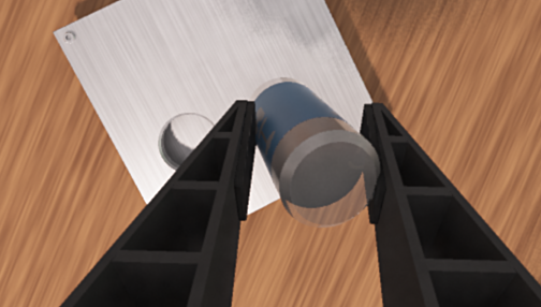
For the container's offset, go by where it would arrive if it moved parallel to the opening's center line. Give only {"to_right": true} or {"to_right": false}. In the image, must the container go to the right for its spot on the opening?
{"to_right": false}

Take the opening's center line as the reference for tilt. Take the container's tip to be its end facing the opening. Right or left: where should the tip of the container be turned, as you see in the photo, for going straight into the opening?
right

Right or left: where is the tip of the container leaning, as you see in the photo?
left

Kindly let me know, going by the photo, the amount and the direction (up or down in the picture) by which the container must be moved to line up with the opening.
Down, 19.6 mm

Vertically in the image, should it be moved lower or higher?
Lower

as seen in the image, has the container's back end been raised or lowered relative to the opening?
it's been lowered.
